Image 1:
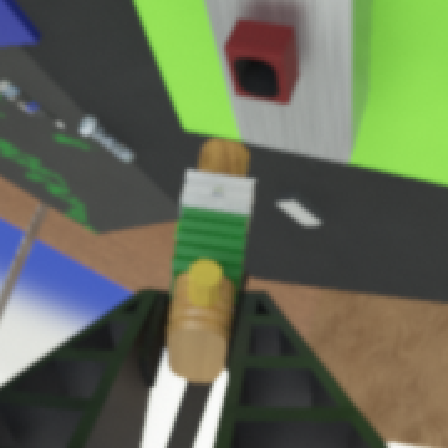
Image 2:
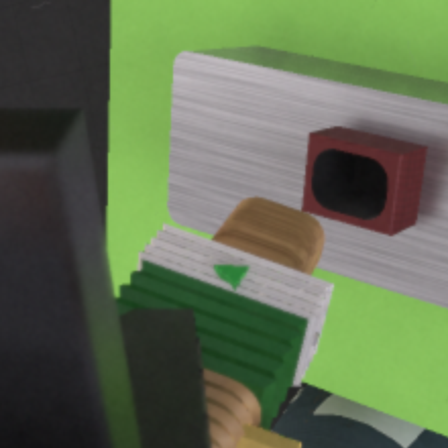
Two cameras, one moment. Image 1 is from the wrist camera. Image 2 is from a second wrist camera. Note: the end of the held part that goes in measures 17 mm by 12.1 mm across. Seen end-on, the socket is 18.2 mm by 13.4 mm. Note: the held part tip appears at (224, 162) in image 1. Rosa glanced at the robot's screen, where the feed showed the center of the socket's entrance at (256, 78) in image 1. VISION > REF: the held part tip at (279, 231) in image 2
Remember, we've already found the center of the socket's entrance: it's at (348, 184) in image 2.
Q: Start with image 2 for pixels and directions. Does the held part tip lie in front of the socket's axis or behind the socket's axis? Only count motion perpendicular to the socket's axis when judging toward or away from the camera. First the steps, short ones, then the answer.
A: Image 2: leading end at (279, 231), socket at (348, 184)
Image 1: leading end at (224, 162), socket at (256, 78)
Let g be the gap along the axis, d the offset away from image 2's camera, and s the offset downward in image 2
s ≈ 4.0 mm
In image 2 it looks 14.4 mm out along the axis: 0.53 g + 0.85 d - 0.02 s = 14.4
In image 1 it looks 23.3 mm out along the axis: 0.82 g + 0.36 d - 0.45 s = 23.3
Solving: g = 31.8 mm, d = -2.8 mm
Answer: In front
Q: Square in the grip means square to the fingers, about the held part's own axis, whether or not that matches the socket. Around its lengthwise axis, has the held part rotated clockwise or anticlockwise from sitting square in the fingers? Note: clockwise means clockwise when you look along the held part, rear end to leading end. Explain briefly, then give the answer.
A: Across its leading end, its midline runs from (238, 216) to (321, 246)
Square in the fingers, that would run from (237, 224) to (322, 238)
So it's rolled about 12° clockwise
Answer: Clockwise
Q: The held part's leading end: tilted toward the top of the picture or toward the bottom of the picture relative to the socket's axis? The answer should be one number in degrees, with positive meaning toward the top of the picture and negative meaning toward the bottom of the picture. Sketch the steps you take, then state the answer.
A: Leading end at (279, 231)
30 mm back along its center line: (213, 331)
If it were straight, that would be at (168, 274)
The difference has a component of 69.3 px toward the bottom of the picture
At about 6.58 px/mm, that's 69.3 / 6.58 = 10.5 mm
Its rear end leans asin(10.5 / 30) = 20° that way, so its leading end points toward the top of the picture
Answer: 20
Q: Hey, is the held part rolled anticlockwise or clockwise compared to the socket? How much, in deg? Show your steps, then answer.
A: Across its leading end, its midline runs from (238, 216) to (321, 246)
Matched to the socket, that would run from (237, 224) to (322, 238)
So it's rolled about 12° clockwise
Answer: 12° clockwise
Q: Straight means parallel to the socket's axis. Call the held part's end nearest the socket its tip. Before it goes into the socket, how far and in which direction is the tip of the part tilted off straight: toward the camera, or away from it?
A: 5° away from the camera
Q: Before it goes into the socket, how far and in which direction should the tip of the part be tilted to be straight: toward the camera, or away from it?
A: 5° toward the camera
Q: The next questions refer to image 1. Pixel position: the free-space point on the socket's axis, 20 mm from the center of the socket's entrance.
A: (234, 133)
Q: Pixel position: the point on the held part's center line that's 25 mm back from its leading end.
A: (212, 237)
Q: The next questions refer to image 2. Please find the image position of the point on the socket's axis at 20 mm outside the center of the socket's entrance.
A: (296, 202)
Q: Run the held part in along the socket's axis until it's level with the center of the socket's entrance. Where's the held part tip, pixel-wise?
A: (365, 198)
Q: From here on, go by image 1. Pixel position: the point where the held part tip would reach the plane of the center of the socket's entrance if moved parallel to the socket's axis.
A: (261, 70)
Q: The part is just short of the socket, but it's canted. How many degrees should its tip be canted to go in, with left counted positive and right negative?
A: -9°
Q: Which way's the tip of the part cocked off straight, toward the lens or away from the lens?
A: Away
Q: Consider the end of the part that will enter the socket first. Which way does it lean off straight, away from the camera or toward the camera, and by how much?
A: Away from the camera, 19°
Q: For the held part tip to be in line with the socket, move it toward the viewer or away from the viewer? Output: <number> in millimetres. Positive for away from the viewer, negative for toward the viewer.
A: 4.7
